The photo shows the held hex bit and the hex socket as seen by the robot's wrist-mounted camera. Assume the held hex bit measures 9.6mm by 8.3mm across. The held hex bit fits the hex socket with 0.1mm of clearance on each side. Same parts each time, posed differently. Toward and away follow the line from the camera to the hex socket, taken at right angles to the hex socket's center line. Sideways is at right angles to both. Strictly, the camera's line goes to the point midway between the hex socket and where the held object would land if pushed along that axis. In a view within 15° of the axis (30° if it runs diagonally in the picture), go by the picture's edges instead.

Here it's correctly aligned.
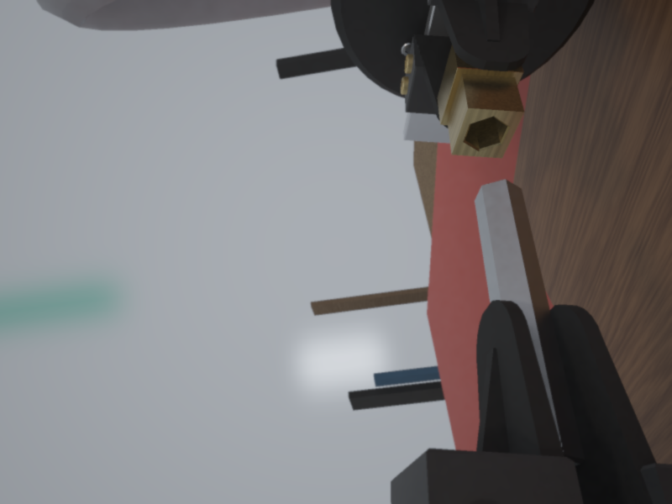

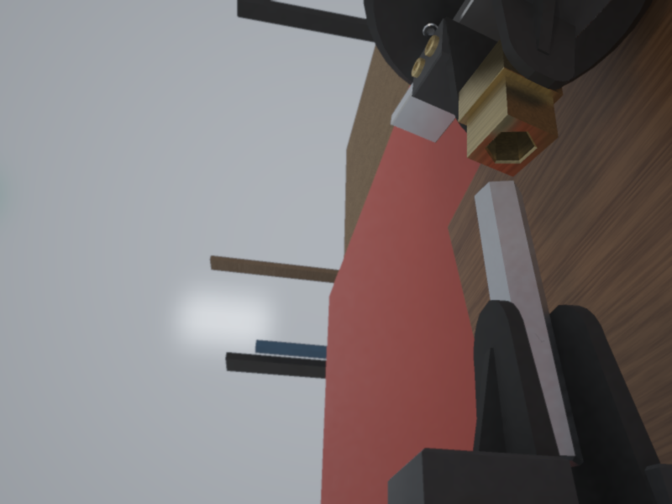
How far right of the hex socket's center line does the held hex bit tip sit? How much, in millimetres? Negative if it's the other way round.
-3.1
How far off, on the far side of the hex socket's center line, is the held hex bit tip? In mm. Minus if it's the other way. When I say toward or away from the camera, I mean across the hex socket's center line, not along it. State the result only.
2.0
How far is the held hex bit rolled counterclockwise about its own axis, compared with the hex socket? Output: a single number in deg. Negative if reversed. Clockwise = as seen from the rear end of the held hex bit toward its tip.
-2
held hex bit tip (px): (497, 192)

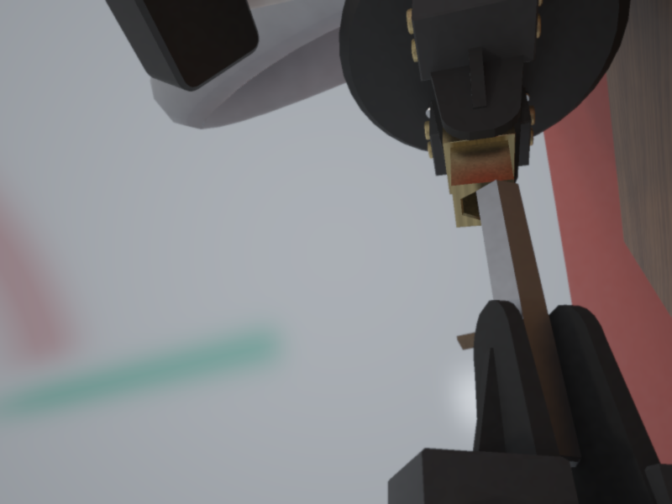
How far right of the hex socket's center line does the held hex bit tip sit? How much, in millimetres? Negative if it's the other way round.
3.2
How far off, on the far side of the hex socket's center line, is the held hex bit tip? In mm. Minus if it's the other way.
-4.5
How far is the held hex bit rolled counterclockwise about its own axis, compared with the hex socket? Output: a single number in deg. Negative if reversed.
3
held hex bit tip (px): (497, 192)

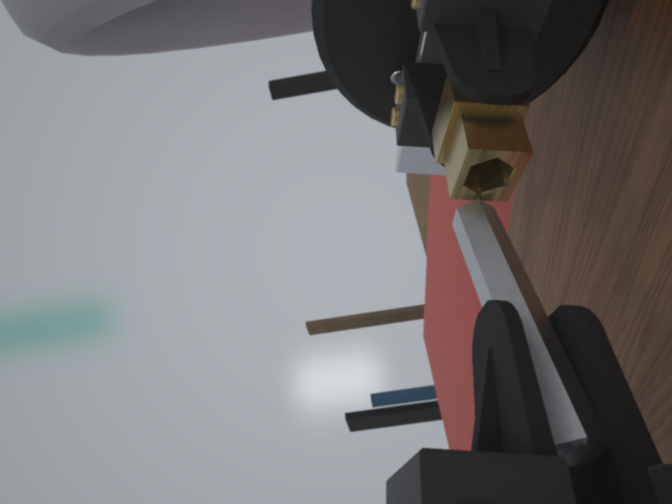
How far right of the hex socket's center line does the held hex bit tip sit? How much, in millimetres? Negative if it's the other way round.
-4.9
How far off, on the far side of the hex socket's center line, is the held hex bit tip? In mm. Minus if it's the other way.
9.4
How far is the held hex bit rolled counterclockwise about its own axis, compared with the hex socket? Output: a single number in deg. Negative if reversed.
2
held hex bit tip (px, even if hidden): (472, 214)

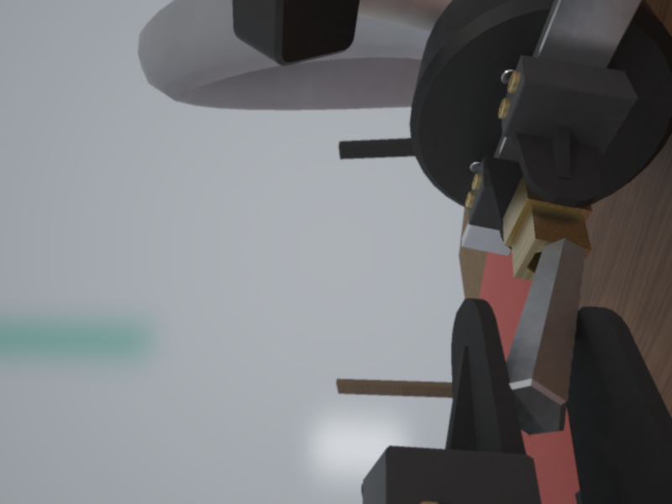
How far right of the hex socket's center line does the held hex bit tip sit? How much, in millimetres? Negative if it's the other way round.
3.0
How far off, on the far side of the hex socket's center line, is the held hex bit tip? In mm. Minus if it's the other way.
-5.6
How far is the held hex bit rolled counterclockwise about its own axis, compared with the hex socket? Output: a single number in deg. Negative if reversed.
20
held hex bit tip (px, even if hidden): (563, 256)

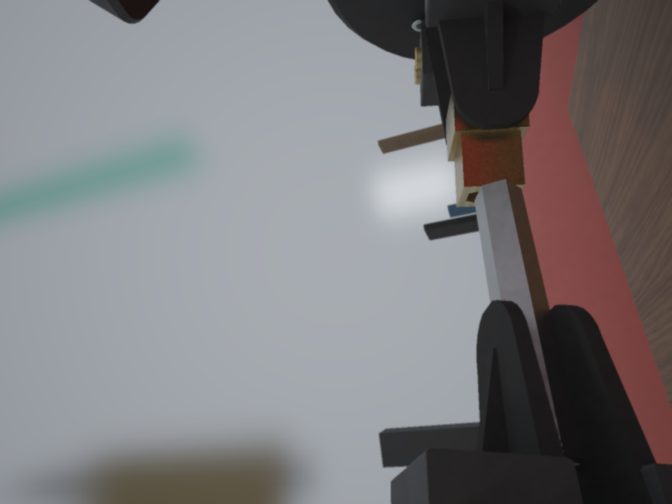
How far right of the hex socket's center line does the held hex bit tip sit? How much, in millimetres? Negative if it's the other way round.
1.9
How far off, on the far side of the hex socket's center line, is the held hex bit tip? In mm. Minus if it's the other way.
-7.0
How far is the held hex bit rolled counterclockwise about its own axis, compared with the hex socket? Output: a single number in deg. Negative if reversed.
-10
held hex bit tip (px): (497, 192)

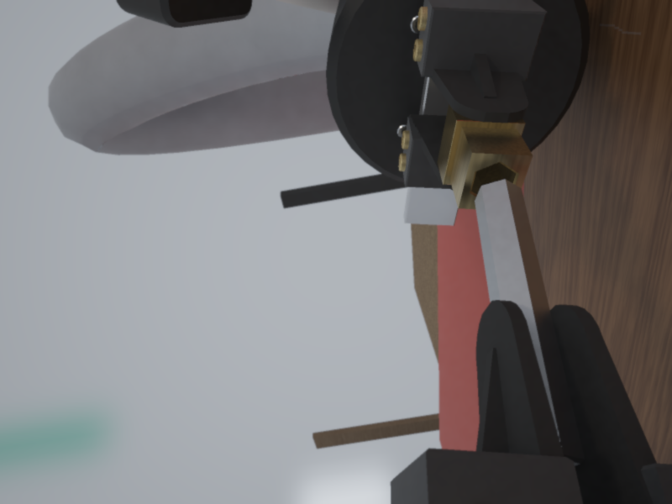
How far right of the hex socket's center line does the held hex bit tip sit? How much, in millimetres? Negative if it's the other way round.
-0.1
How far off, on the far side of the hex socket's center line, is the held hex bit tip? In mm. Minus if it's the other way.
0.1
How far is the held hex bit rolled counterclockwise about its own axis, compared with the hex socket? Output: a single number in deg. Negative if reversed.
0
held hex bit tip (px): (497, 192)

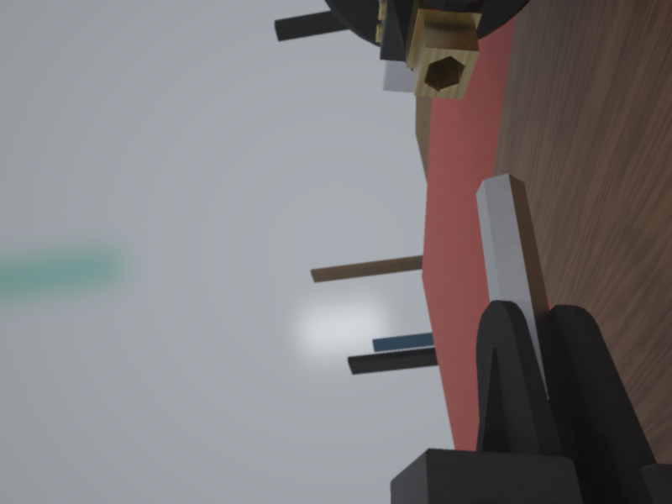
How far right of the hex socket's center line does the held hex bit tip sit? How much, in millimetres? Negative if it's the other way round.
8.6
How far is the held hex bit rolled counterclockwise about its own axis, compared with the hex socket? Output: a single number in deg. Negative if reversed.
0
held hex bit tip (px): (499, 186)
